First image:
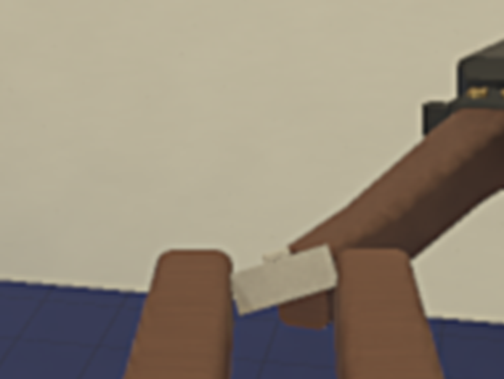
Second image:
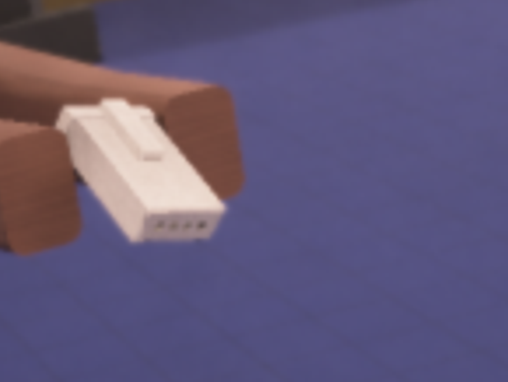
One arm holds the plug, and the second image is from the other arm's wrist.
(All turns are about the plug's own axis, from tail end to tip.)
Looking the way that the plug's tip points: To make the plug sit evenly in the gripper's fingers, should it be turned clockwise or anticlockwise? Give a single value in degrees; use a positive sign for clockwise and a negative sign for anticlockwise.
17
